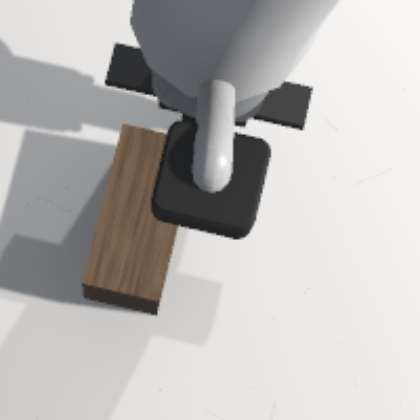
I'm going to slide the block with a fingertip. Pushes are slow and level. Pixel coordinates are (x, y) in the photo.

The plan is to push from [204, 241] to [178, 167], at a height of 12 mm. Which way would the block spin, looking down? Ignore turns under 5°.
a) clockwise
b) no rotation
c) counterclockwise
c
